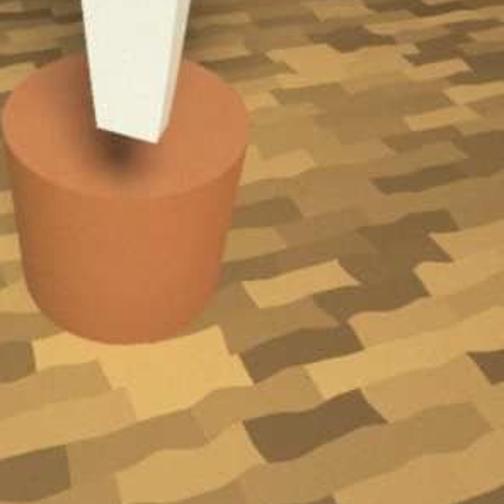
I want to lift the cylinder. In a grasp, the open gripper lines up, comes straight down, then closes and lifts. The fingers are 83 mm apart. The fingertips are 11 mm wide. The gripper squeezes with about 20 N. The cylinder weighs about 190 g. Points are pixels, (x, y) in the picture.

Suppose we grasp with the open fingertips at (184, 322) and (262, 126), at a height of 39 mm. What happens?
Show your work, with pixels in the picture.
Way in: clear.
The fingers overlap it by 23 mm from their tips.
They meet a corner or a slope.
That's too steep for friction to hold.
Answer: It slips out as the fingers close.
